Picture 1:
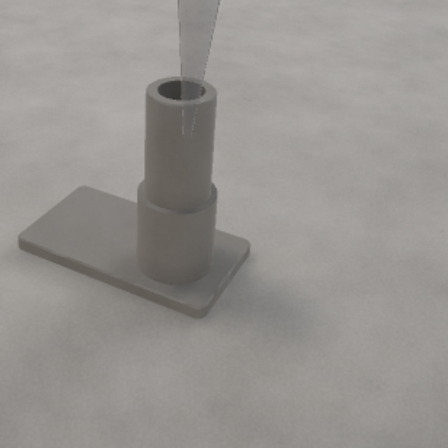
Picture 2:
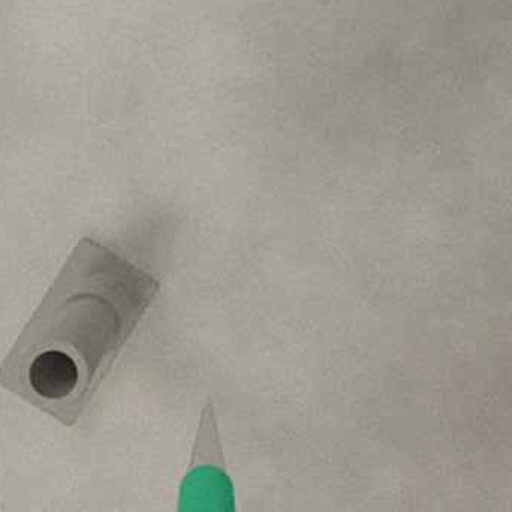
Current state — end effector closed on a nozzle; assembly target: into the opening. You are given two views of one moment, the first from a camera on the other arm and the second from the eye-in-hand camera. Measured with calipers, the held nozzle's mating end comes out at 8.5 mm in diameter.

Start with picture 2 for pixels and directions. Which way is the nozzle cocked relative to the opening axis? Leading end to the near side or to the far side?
far side

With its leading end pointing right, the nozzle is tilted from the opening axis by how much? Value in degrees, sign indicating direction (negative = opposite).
+1
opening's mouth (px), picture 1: (181, 90)
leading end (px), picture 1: (187, 135)
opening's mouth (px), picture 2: (53, 374)
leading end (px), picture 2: (208, 400)
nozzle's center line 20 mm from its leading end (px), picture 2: (207, 450)
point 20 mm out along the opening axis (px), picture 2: (23, 418)
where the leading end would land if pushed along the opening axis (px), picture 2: (208, 383)
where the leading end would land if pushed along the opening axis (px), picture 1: (185, 169)
